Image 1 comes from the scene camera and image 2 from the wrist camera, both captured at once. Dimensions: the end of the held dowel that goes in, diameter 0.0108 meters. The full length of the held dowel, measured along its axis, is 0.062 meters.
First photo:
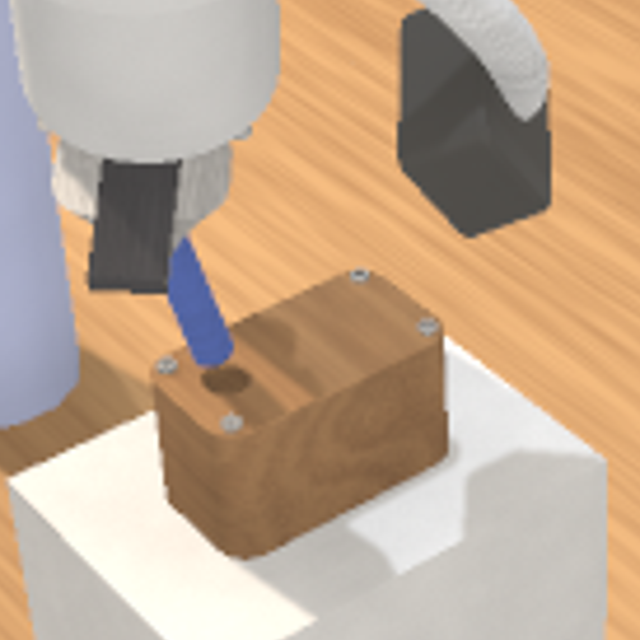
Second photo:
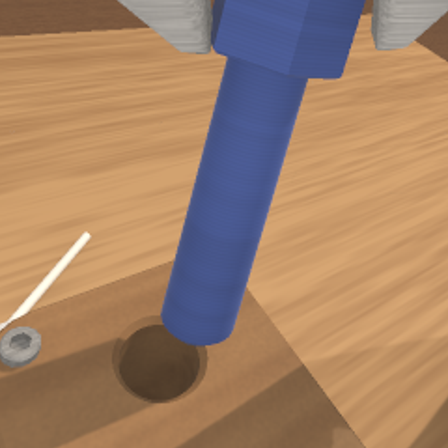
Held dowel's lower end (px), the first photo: (216, 357)
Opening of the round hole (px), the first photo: (227, 378)
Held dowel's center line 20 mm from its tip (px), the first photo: (190, 296)
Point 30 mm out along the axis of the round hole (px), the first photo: (217, 283)
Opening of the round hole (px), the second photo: (161, 356)
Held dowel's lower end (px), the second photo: (195, 326)
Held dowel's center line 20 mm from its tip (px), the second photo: (229, 205)
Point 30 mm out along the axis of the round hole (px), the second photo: (207, 200)
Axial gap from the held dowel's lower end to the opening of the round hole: 0.0039 m
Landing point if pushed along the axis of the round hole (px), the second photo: (190, 343)
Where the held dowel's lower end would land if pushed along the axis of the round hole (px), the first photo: (217, 369)
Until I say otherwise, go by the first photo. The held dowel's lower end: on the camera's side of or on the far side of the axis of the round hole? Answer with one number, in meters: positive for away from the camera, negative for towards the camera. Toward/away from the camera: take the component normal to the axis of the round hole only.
0.0042
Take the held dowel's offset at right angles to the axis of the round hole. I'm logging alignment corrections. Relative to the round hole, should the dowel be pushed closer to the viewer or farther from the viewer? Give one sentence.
It should be pushed closer to the viewer.
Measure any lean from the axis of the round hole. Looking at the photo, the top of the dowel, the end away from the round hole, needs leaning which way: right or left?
right
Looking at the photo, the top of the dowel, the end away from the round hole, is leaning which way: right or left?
left
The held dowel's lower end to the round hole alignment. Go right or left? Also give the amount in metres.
0.0022 m right
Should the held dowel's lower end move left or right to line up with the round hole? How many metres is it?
0.0022 m right
